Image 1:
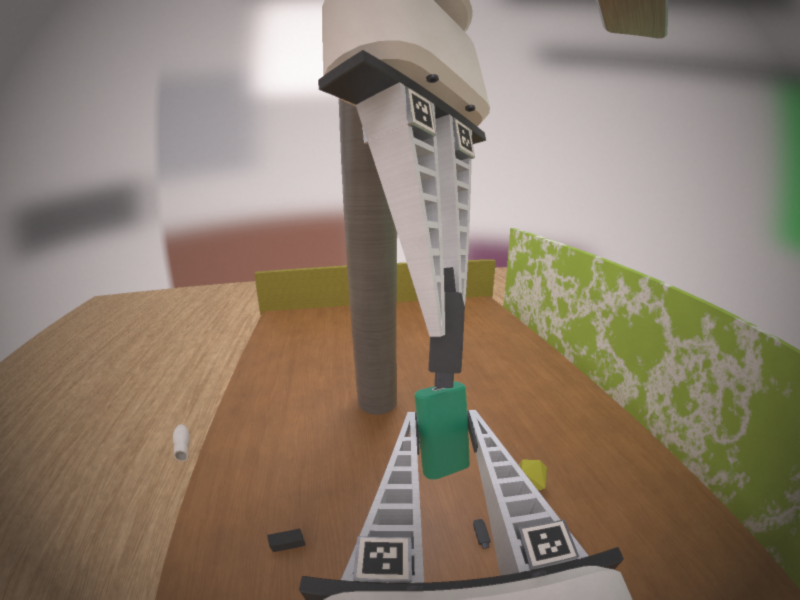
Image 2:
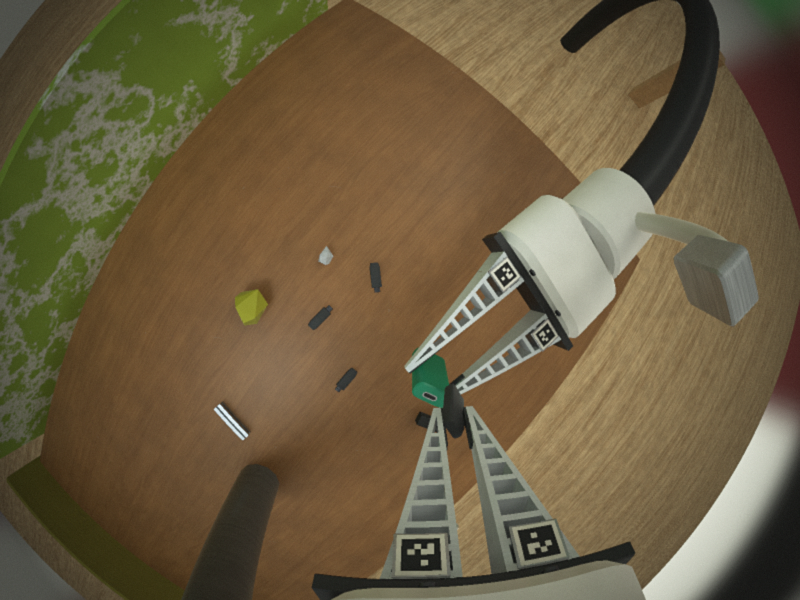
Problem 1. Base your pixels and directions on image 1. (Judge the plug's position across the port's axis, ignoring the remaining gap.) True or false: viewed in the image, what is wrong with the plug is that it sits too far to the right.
True
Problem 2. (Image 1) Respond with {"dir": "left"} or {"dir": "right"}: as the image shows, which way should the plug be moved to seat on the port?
{"dir": "left"}
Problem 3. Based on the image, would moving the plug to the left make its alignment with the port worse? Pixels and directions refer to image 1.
No
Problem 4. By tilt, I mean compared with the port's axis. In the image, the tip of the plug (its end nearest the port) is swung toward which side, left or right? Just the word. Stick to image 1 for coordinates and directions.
left
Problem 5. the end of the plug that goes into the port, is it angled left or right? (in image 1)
left
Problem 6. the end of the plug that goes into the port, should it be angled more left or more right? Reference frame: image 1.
right
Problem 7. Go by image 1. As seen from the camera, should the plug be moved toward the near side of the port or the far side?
far
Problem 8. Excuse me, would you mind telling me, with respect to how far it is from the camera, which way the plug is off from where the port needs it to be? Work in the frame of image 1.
Too near the camera
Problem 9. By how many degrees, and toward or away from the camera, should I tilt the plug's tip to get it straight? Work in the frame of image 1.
4 degrees, away from the camera.
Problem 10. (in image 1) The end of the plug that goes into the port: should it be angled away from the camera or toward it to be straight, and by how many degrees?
Away from the camera, 4°
